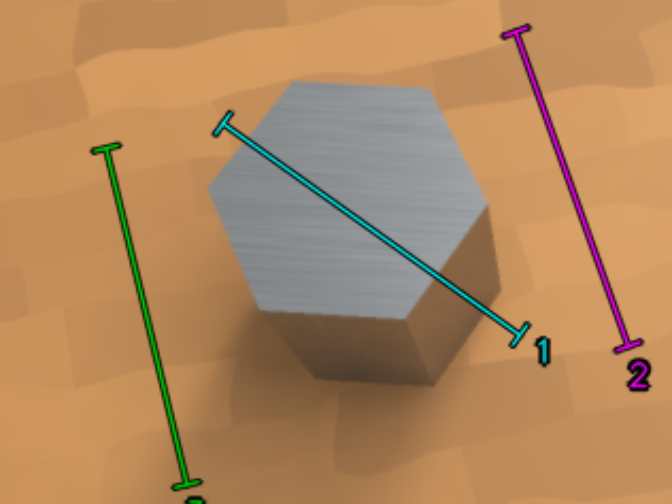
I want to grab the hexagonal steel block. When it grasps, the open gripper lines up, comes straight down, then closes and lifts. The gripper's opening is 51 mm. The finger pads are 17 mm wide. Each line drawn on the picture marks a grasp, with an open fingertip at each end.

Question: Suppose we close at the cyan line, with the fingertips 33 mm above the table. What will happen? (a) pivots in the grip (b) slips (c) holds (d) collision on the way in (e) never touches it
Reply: c
